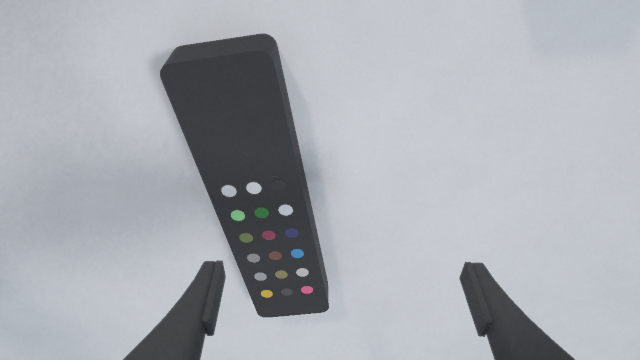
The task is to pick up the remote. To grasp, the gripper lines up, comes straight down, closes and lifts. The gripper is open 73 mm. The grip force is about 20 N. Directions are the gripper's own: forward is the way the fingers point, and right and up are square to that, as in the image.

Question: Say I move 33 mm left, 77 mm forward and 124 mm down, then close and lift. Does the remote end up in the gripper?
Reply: Yes

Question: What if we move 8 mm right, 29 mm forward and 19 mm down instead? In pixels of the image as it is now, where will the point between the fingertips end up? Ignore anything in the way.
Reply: (358, 241)

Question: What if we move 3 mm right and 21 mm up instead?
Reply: (357, 218)

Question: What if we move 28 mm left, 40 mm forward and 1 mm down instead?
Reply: (264, 187)

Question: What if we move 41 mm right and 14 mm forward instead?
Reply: (463, 237)

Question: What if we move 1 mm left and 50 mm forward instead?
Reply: (335, 170)

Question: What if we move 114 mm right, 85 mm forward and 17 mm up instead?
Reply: (592, 94)

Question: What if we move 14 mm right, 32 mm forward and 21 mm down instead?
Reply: (371, 239)
